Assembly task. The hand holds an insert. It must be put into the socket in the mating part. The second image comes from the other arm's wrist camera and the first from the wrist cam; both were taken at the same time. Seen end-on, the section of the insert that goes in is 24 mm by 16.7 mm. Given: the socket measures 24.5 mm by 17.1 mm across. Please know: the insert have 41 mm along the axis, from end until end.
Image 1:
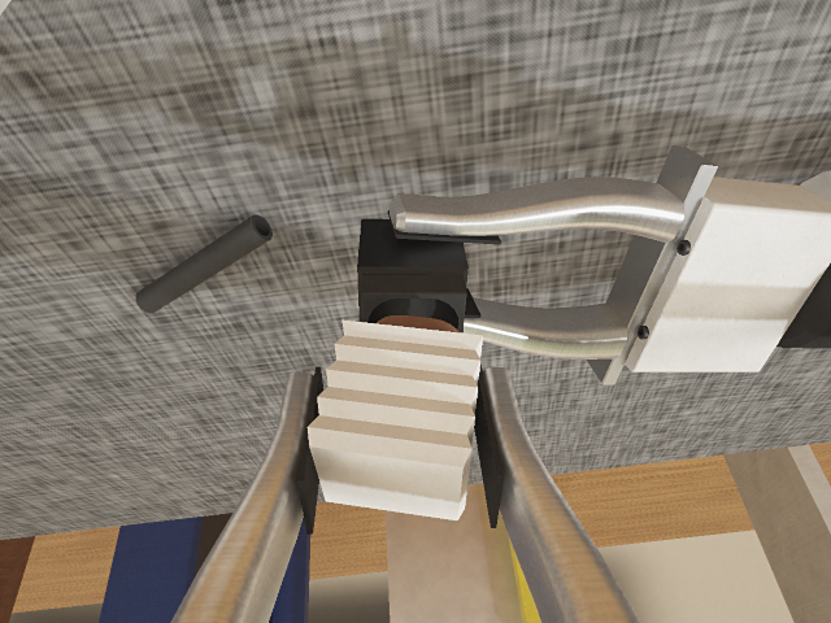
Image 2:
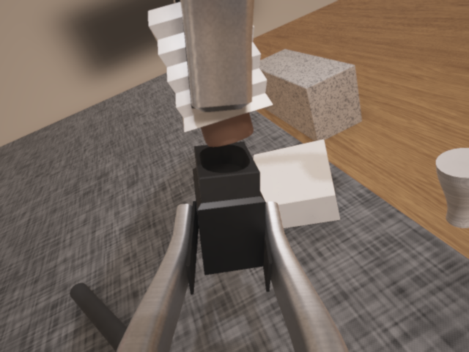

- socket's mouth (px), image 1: x=413, y=324
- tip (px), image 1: x=417, y=337
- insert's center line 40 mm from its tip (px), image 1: x=388, y=482
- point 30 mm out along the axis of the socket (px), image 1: x=418, y=403
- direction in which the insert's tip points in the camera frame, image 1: [0.15, -0.73, 0.67]
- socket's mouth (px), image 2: x=224, y=157
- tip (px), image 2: x=228, y=136
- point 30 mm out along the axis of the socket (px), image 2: x=219, y=70
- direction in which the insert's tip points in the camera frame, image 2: [0.27, 0.91, 0.32]
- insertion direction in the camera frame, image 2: [0.03, 0.88, 0.47]
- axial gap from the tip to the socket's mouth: 8 mm
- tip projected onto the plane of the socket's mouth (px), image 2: x=229, y=157
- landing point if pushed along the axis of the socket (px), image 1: x=416, y=318
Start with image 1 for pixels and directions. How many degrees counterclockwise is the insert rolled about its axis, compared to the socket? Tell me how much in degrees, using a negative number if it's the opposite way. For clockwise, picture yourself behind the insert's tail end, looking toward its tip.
1
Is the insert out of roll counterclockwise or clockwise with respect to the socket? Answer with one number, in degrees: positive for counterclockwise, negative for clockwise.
1
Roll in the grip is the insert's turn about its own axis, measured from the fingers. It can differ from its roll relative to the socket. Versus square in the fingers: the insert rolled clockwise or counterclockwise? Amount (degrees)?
counterclockwise, 1°
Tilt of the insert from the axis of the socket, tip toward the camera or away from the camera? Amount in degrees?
toward, 12°
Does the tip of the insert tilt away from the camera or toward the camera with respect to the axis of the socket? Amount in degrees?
toward, 12°
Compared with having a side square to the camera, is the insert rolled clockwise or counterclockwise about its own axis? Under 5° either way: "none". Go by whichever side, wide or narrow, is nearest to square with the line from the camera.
counterclockwise
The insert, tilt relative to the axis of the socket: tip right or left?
right
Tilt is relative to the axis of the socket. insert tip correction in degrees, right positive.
-12
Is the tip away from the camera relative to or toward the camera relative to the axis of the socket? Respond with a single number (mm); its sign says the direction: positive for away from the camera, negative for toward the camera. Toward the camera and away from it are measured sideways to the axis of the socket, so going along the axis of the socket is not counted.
-2
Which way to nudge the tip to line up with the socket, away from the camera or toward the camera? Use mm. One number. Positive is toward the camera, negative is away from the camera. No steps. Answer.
-2
